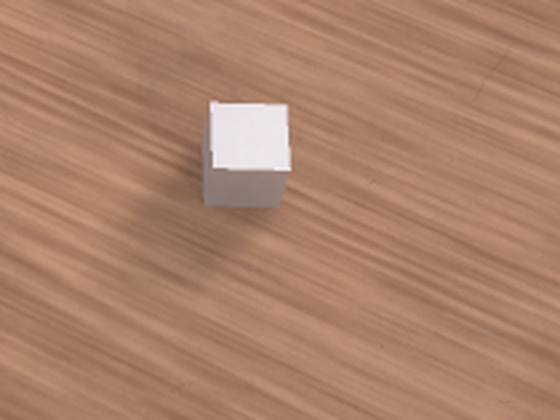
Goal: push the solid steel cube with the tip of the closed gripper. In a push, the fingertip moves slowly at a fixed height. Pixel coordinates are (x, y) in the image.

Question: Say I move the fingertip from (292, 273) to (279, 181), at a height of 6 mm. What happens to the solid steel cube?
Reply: It slides, and turns counterclockwise by about 25° (seen from above).
